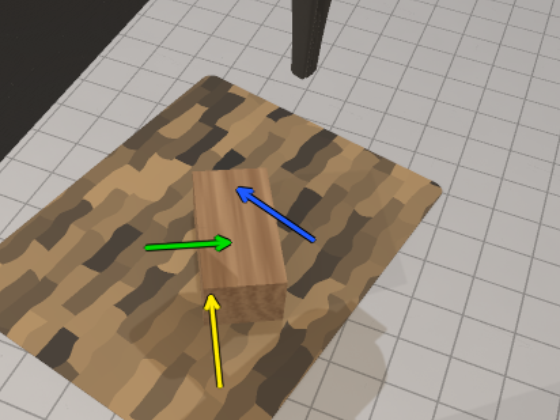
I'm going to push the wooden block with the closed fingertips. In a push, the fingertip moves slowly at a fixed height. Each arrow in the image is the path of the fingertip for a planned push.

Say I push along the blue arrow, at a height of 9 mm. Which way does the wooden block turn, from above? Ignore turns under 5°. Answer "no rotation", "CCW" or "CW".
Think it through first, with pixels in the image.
The push goes from (312, 239) to (239, 189).
In the image, it goes mostly left.
The center of mass is at (236, 243). Projected to the push's height, it's at (236, 253).
The push's line passes above the center of mass.
Pushing left, above the center of mass, turns it counterclockwise.
Answer: CCW
